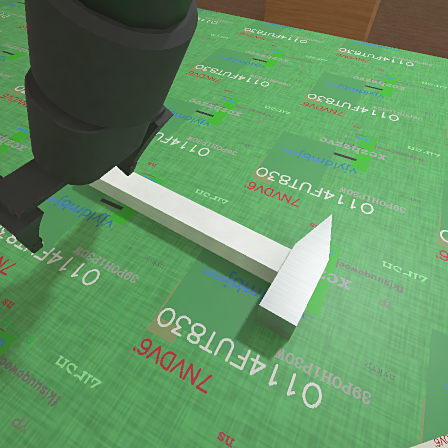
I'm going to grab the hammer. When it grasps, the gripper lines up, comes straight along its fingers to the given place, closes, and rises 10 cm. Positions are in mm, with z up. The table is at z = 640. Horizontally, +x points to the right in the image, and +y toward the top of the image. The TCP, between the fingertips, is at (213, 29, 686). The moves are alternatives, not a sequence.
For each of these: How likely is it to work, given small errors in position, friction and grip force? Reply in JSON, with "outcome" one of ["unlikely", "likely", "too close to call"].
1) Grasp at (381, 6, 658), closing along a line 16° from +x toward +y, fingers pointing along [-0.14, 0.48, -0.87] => {"outcome": "unlikely"}
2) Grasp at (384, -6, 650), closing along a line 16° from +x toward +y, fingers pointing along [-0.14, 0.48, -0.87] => {"outcome": "too close to call"}
